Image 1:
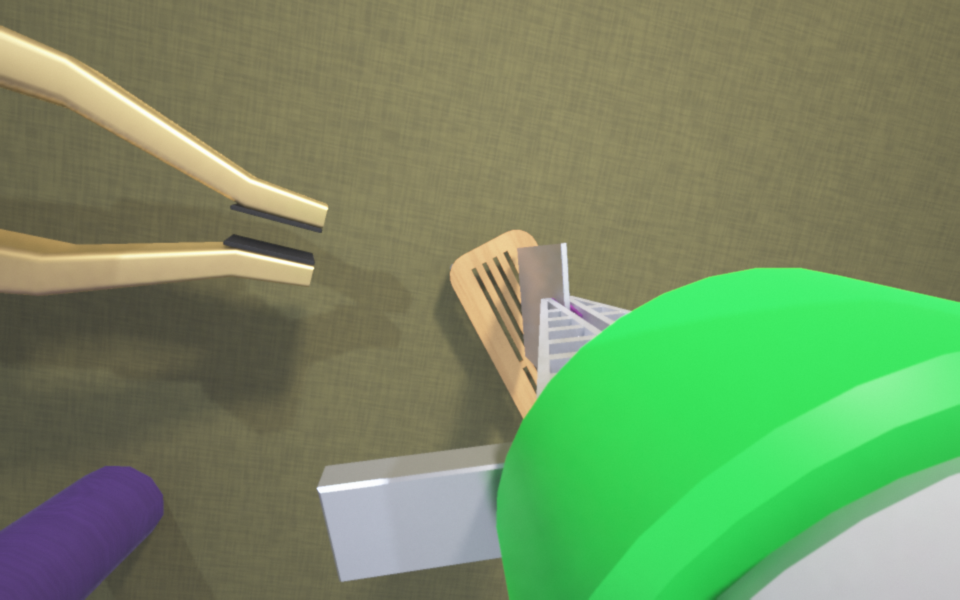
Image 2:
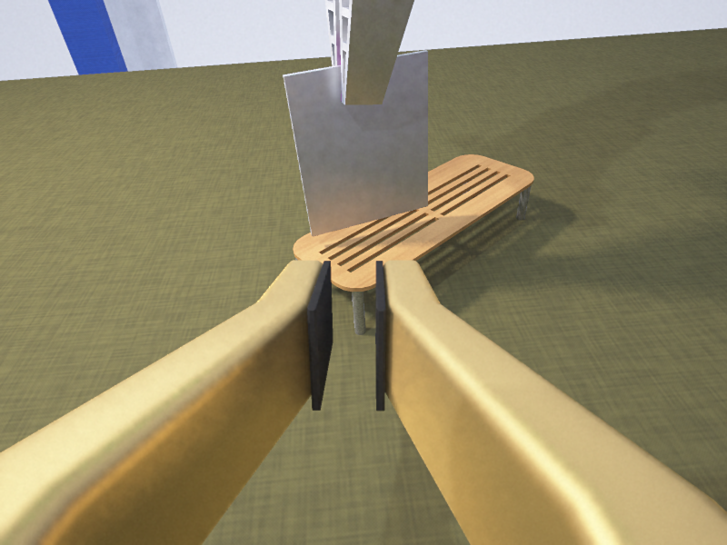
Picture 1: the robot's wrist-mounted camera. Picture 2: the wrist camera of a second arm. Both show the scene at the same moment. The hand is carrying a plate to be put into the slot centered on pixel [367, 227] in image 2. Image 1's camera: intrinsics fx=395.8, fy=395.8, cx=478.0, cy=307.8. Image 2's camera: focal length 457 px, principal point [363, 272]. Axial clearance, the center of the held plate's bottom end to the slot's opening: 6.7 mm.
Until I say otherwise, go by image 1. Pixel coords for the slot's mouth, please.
[529, 299]

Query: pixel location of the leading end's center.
[522, 302]

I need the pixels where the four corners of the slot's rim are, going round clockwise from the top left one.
[502, 252], [507, 250], [554, 344], [549, 346]

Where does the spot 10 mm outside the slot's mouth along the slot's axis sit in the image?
[533, 302]

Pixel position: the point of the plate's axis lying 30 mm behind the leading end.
[538, 310]

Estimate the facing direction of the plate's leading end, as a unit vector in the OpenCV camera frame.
[-0.13, -0.13, 0.98]

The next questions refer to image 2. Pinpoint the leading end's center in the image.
[371, 220]

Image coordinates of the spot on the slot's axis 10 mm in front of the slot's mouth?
[366, 209]

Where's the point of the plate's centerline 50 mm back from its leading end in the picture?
[362, 114]

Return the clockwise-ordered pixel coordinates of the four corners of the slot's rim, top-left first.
[318, 252], [406, 203], [410, 205], [322, 254]

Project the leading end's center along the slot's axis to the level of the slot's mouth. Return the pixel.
[371, 232]

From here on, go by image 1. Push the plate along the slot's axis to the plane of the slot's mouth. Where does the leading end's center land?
[520, 301]

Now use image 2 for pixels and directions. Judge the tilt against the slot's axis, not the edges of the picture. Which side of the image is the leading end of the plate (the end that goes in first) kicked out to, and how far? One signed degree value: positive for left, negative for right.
-2°

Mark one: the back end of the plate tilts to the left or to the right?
left

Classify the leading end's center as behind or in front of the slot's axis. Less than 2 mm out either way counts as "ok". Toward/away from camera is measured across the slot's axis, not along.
in front

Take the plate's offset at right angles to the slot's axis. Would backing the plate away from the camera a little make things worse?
No

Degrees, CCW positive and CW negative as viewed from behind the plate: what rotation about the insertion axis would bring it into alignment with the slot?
23°

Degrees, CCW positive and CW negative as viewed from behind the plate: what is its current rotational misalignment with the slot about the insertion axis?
-23°

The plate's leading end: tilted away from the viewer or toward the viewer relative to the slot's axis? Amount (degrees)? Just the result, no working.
toward, 1°

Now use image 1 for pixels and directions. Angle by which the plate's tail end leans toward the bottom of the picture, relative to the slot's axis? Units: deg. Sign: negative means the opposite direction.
-1
